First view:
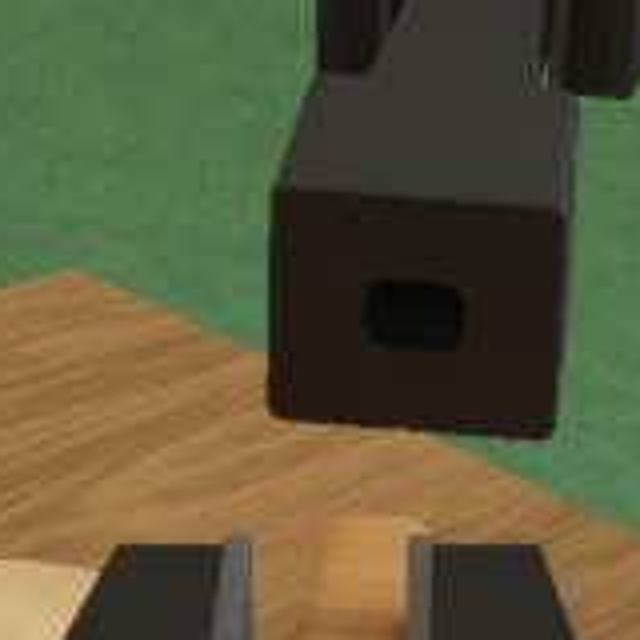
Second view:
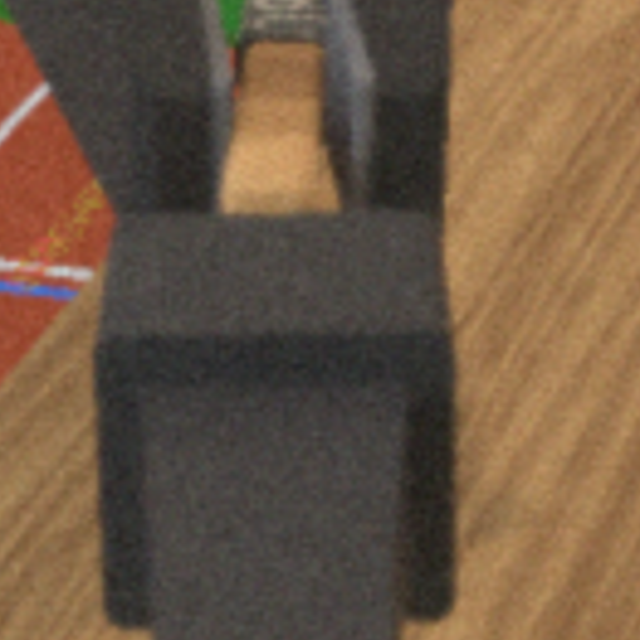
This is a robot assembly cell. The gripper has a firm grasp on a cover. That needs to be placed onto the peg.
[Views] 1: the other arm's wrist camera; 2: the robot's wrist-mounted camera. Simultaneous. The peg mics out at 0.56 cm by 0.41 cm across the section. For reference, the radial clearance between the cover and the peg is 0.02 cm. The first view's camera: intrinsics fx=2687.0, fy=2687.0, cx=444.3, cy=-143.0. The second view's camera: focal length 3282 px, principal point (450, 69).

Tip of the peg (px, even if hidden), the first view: (380, 539)
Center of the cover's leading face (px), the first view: (413, 315)
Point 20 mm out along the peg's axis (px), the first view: (433, 331)
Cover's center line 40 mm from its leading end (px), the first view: (473, 48)
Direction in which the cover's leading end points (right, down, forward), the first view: [-0.10, 0.33, -0.94]
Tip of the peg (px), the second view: (268, 210)
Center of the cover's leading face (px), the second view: (278, 348)
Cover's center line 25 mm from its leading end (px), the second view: (275, 570)
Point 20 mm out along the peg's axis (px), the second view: (253, 331)
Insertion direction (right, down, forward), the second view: [-0.01, -0.29, 0.96]
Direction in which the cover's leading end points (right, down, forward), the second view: [-0.04, -0.33, 0.94]
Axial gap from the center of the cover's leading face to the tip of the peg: 21.9 mm
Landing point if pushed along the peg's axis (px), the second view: (292, 213)
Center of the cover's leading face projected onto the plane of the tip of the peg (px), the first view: (353, 540)
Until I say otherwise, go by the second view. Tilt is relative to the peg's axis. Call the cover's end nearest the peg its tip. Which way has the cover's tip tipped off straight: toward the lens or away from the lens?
Toward the lens, by 2°.
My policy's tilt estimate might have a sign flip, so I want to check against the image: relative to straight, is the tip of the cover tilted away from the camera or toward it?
The tip is tilted toward the camera.
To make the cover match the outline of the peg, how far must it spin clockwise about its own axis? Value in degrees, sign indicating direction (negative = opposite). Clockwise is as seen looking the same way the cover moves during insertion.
2
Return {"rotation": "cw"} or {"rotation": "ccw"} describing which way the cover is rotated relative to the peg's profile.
{"rotation": "ccw"}
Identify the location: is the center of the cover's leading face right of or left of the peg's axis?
Right
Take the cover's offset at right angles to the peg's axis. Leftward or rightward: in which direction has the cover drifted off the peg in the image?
Rightward
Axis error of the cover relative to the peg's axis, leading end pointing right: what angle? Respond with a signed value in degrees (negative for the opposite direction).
-2
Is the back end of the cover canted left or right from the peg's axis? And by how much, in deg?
Right, 2°
